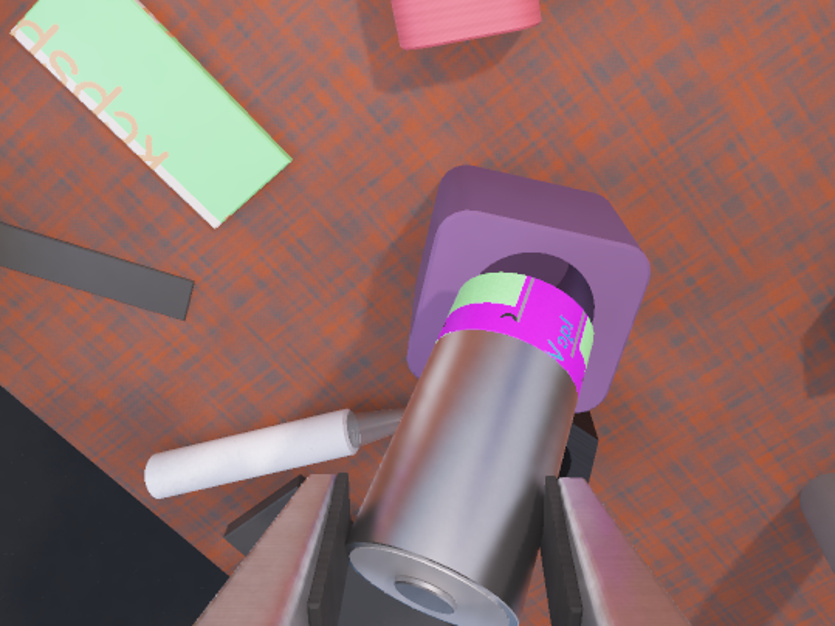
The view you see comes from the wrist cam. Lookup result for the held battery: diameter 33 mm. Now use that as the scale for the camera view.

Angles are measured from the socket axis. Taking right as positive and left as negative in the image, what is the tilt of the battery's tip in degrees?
25°

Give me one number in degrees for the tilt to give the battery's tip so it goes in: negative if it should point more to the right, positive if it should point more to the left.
+25°

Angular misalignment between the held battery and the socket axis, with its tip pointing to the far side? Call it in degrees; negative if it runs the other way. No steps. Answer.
-21

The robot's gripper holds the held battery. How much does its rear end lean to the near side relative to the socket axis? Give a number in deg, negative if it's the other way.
-21

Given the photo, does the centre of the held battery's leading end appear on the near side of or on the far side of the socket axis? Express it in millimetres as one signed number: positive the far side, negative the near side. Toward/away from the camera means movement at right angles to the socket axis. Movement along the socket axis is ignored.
-6.8

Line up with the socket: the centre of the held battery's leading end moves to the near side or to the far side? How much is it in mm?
Far side, 6.8 mm

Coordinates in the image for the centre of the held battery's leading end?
(523, 319)

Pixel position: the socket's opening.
(529, 312)

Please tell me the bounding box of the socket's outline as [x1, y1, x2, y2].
[464, 252, 594, 368]

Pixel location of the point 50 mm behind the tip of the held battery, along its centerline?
(448, 529)

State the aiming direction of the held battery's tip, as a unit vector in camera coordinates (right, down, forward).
[0.35, -0.67, 0.66]

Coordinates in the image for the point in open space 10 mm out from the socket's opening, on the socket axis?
(533, 331)

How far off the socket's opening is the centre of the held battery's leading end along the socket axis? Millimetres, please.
15.4 mm

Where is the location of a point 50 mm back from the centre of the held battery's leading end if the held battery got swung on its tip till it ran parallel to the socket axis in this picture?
(553, 469)

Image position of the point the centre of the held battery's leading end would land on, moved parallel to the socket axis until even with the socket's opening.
(517, 290)
